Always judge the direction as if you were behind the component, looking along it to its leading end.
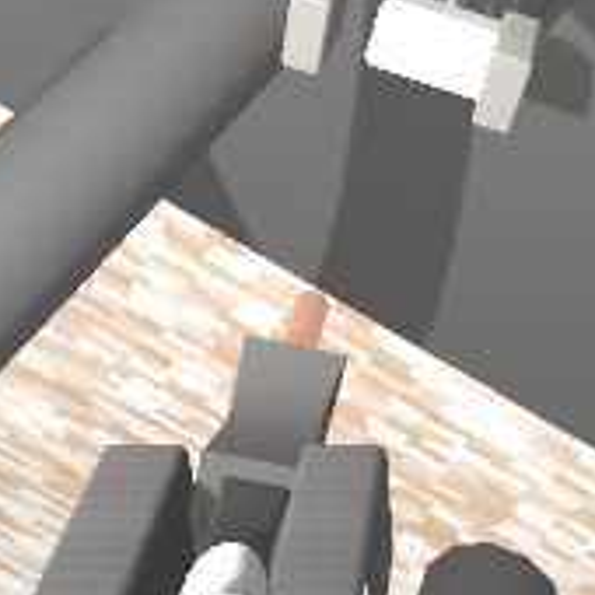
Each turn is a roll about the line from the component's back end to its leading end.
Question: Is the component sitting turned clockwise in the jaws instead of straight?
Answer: yes
